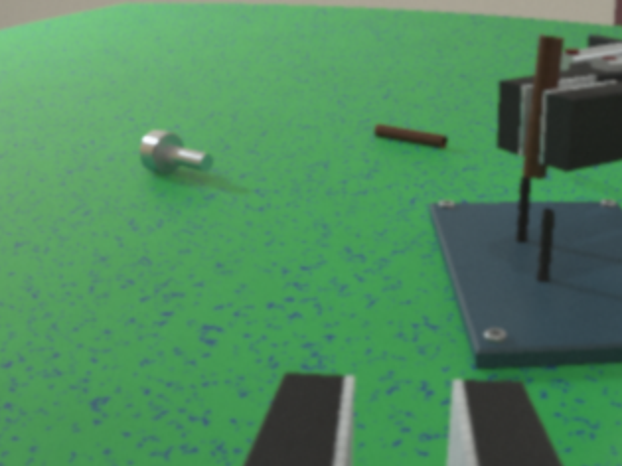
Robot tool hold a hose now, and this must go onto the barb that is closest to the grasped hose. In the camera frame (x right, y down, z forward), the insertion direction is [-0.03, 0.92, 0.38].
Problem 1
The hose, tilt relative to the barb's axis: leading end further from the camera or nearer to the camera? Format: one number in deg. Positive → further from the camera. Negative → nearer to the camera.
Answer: -3.8
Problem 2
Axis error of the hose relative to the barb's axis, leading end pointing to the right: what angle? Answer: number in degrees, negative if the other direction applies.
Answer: -3.4
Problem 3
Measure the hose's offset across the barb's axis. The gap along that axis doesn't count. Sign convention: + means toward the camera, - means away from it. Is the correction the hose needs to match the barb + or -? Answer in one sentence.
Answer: The correction is -.
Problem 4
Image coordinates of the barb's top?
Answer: [548, 210]
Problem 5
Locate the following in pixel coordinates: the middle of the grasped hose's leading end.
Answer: [534, 176]
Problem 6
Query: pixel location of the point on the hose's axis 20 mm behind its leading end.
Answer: [543, 101]
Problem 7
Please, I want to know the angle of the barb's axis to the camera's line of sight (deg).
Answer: 70.8
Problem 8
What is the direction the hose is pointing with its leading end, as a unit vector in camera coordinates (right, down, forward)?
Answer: [-0.10, 0.94, 0.33]
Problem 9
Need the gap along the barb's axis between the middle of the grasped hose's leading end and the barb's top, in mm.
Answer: 11.7
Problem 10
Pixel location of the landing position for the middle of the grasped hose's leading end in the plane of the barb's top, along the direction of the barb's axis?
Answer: [531, 217]
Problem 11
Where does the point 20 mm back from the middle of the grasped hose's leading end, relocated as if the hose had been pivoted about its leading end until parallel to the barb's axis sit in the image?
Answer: [539, 102]
